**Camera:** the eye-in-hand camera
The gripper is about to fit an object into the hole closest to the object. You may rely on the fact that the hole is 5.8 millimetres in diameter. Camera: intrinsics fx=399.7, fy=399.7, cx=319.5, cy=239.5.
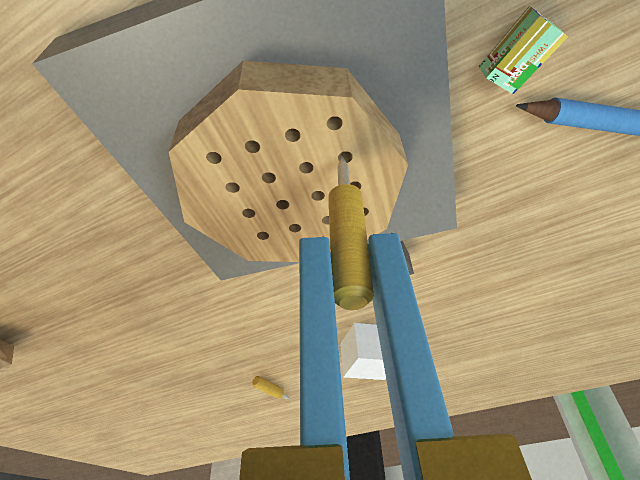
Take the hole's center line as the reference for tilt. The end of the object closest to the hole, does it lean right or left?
It leans right.
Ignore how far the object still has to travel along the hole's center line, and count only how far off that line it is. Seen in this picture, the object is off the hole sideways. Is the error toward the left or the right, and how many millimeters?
Toward the left, 1 mm
